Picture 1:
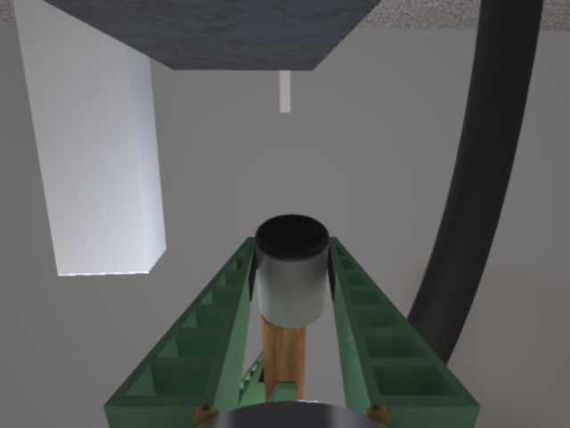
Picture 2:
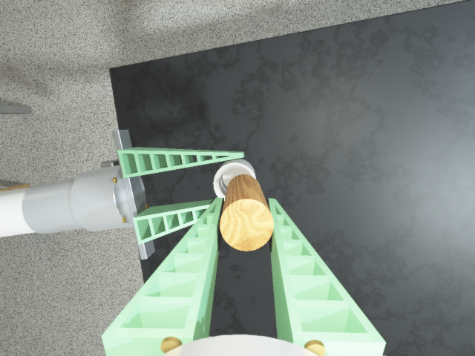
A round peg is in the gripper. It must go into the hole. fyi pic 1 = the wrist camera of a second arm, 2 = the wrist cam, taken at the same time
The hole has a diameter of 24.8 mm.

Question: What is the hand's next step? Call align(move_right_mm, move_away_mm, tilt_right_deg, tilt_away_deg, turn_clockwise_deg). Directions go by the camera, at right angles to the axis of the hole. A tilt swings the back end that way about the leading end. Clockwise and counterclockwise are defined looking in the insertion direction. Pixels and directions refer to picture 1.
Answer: align(4.0, -6.2, 0, -2, 0)
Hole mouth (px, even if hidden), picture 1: [291, 302]
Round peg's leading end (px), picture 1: [283, 311]
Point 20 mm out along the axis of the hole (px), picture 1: [291, 331]
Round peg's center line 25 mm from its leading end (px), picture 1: [284, 342]
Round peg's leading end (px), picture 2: [243, 191]
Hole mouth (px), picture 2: [235, 184]
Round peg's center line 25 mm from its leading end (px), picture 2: [244, 198]
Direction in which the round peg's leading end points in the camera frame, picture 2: [-0.02, -0.13, 0.99]
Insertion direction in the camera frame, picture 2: [0.01, -0.13, 0.99]
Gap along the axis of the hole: 12.3 mm
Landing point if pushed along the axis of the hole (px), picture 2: [243, 187]
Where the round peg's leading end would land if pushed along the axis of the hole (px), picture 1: [283, 294]
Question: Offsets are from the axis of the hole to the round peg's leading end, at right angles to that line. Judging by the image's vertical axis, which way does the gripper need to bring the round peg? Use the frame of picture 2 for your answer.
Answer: Up
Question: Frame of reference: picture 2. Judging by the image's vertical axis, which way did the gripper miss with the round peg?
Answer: Down
